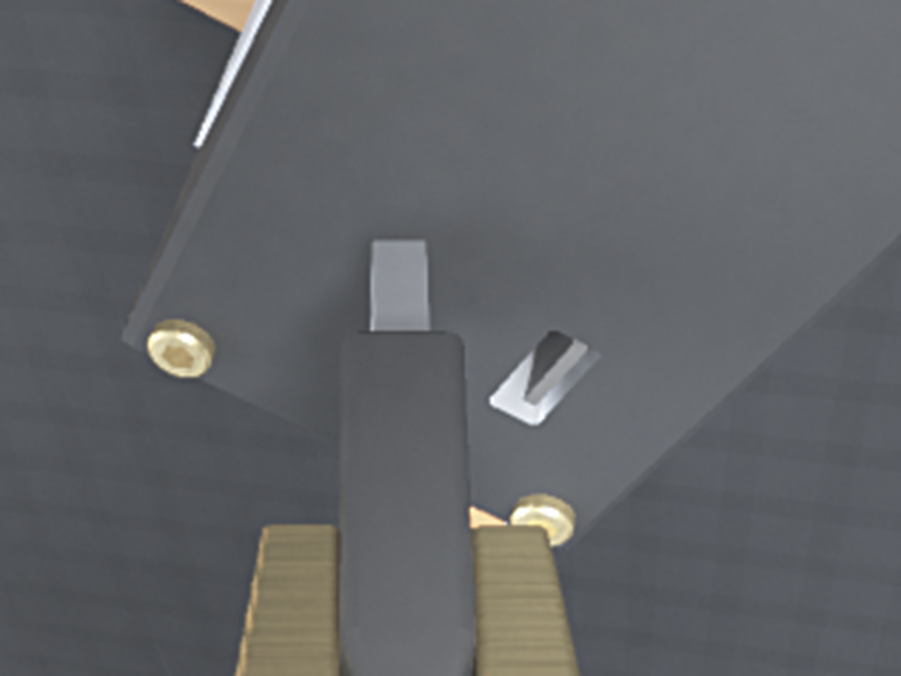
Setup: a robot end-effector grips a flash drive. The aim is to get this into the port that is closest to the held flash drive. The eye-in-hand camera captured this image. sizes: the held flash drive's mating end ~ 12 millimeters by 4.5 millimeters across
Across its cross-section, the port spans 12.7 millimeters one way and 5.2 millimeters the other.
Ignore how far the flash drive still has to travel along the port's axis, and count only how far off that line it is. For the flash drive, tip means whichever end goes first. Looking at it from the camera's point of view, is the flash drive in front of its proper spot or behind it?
front
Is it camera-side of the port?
Yes.
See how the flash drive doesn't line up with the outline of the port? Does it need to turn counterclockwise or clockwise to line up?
clockwise
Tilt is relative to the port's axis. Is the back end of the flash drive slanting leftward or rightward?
It slants rightward.
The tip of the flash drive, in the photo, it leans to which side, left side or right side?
left
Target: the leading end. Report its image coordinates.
x=397, y=288
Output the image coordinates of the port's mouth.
x=543, y=378
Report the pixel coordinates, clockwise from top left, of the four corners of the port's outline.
x=552, y=328, x=602, y=353, x=535, y=426, x=487, y=402
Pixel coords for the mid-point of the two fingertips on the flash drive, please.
x=403, y=561
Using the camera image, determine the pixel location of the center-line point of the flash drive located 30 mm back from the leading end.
x=403, y=580
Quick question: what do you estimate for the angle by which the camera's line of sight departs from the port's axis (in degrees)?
50°
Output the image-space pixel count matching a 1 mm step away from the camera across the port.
7.3
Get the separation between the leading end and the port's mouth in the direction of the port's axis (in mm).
2 mm
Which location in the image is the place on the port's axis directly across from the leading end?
x=538, y=398
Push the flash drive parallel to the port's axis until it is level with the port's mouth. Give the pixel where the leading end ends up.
x=404, y=268
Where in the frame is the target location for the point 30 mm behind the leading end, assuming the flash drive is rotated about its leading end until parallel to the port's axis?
x=309, y=568
